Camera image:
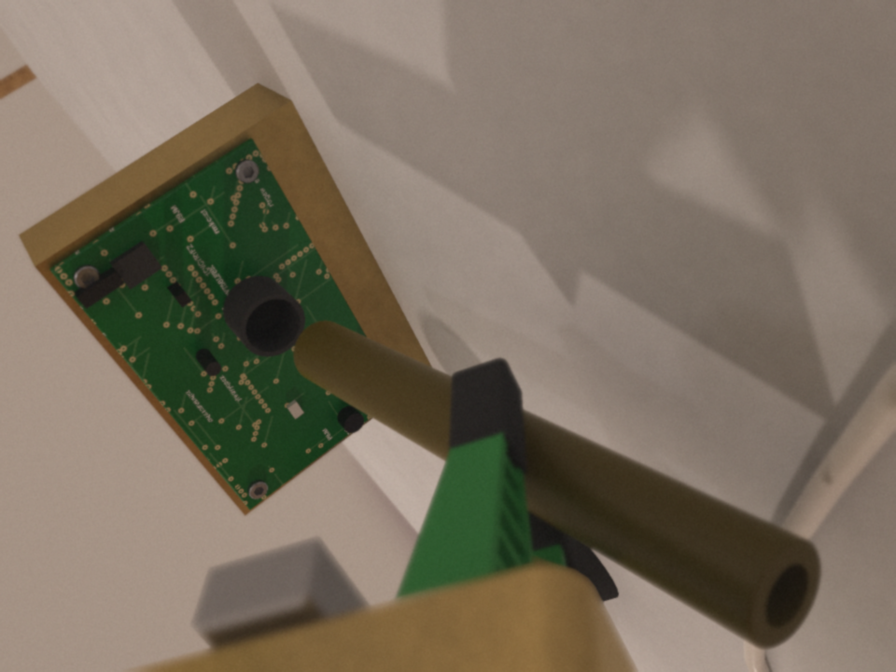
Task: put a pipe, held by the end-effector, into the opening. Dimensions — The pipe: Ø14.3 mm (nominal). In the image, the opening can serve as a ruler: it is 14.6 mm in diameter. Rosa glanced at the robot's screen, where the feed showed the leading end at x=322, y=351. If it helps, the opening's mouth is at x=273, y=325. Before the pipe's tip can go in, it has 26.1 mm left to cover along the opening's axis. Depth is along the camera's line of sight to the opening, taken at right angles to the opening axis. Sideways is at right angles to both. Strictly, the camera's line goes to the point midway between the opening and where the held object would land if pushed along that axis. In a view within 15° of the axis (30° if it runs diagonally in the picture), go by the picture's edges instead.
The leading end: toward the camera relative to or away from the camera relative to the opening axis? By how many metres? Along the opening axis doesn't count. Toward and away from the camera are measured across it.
0.0027 m toward
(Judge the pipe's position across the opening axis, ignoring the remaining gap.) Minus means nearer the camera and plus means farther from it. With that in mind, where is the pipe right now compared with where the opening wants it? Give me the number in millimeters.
-2.7 mm
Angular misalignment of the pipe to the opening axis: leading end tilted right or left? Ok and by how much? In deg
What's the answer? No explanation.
9 degrees left
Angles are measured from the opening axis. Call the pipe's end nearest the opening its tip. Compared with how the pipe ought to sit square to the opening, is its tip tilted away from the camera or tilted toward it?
Away from the camera
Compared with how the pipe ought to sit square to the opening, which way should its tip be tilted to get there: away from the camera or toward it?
Toward it
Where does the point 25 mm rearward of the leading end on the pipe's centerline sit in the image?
x=377, y=380
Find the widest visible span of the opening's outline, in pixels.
58
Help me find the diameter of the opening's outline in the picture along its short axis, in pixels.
49
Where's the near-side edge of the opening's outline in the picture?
x=255, y=308
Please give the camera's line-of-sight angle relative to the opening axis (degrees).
33
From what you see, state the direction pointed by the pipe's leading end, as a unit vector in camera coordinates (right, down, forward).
[-0.57, -0.23, 0.79]
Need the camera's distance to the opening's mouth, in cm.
22.9 cm
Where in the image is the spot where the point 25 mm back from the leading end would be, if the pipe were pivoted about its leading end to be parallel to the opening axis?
x=372, y=401
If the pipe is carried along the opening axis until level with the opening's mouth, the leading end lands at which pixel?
x=278, y=308
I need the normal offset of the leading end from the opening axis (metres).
0.0048
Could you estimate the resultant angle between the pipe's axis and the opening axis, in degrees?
11
